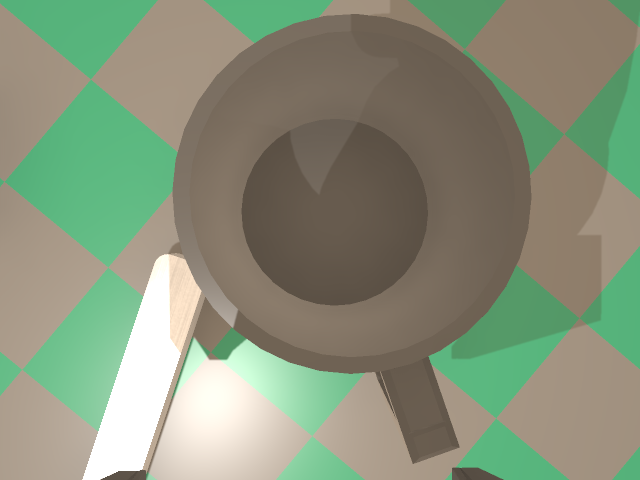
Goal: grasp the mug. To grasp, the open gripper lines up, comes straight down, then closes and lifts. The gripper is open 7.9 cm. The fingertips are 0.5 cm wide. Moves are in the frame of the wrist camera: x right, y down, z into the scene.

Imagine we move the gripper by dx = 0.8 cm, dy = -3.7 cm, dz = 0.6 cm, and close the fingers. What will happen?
It's held firmly, and lifts cleanly.

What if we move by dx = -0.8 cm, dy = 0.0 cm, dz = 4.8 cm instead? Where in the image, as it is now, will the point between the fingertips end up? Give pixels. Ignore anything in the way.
(283, 409)

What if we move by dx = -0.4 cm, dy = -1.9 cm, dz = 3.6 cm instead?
(292, 366)
